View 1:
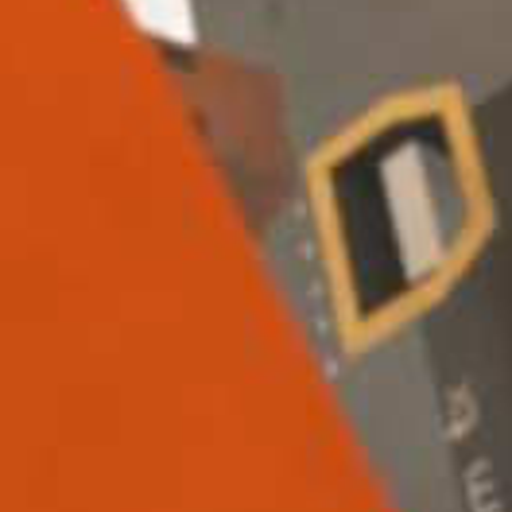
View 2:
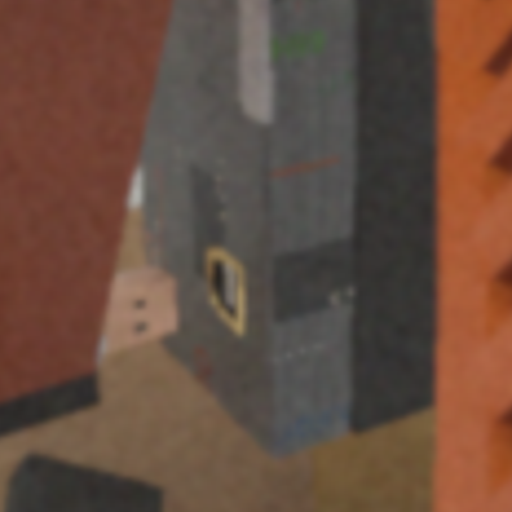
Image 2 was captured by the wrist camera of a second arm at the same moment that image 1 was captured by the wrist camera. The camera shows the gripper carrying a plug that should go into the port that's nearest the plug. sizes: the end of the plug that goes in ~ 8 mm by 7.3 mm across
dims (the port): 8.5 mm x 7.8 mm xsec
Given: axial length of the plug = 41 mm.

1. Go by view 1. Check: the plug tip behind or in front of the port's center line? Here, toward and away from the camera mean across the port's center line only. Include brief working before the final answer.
View 1: tip at [245, 168], port at [399, 205]
View 2: tip at [163, 293], port at [225, 286]
Let g be the gap along the axis, d the offset away from view 1's camera, and s the offset downward in view 1
s ≈ 1.1 mm
In view 1 it looks 6.6 mm out along the axis: 0.76 g + 0.65 d = 6.6
In view 2 it looks -1.3 mm across the axis (down is positive): 0.97 d - 0.26 s = -1.3
Solving: g = 9.6 mm, d = -1.0 mm
=> In front
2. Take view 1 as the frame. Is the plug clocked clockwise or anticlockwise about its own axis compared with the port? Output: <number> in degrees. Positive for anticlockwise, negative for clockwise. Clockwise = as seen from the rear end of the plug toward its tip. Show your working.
Across its tip, its midline runs from [232, 94] to [260, 246]
Matched to the port, that would run from [232, 94] to [260, 246]
So it's rolled about 0°
=> 0
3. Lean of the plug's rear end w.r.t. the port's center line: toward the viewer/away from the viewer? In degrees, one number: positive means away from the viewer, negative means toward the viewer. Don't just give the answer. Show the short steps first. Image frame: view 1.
Tip at [245, 168]
10 mm back along its center line: [54, 107]
If it were straight, that would be at [67, 95]
The difference has a component of 9.8 px away from the viewer
At about 12.57 px/mm, that's 9.8 / 12.57 = 0.8 mm
Its rear end leans asin(0.8 / 10) = 5° that way, so its tip points toward the viewer
=> 5
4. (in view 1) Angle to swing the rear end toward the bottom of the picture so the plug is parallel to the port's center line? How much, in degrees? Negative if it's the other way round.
-4
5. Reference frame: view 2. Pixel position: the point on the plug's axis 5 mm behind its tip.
[131, 303]
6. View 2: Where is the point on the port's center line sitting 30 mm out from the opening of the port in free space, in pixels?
[23, 338]
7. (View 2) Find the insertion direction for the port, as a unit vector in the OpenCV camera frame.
[0.88, -0.17, 0.45]
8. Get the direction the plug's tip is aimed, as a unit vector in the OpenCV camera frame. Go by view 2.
[0.82, -0.20, 0.54]
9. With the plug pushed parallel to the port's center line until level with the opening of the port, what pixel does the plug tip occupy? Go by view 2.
[224, 277]
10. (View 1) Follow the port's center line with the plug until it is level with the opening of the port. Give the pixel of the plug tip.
[405, 233]
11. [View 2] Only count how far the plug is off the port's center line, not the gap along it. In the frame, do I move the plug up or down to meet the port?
down
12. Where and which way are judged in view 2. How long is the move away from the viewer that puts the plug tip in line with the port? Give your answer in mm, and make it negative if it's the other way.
0.8
